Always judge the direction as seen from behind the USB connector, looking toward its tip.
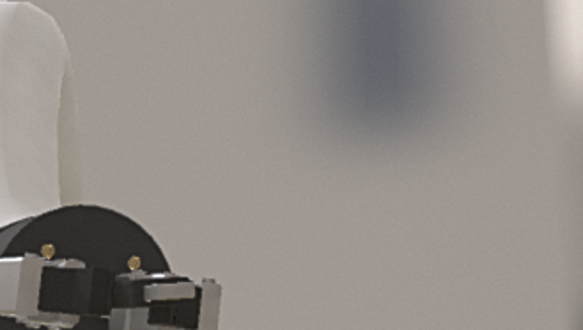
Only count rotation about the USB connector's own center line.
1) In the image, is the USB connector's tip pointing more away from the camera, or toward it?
toward
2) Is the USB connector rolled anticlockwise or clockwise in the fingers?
clockwise
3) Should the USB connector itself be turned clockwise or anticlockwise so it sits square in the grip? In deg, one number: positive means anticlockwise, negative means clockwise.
10.5
